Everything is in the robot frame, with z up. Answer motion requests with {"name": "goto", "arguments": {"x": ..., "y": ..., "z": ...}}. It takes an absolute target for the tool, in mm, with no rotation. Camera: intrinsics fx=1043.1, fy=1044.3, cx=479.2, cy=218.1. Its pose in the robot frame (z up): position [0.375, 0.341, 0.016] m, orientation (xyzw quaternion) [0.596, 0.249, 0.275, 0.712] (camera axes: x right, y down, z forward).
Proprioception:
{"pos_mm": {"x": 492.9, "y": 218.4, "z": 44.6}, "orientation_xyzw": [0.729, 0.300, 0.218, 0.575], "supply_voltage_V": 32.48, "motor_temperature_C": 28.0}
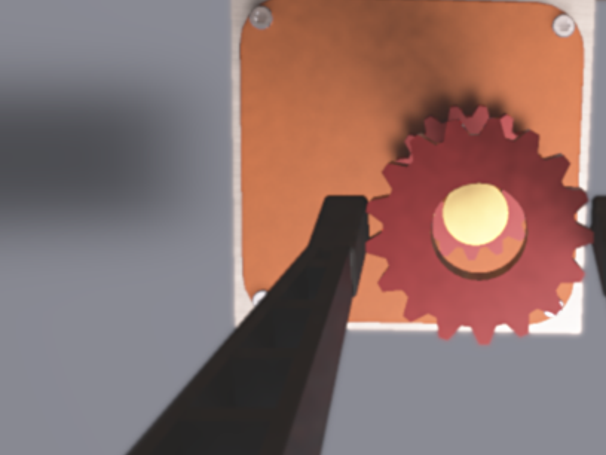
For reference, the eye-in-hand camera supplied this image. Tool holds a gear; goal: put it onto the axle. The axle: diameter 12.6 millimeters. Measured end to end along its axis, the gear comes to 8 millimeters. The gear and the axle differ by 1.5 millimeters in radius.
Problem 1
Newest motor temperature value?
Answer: 28.0 C
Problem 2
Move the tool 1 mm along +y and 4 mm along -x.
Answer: {"name": "goto", "arguments": {"x": 488.9, "y": 219.4, "z": 44.6}}
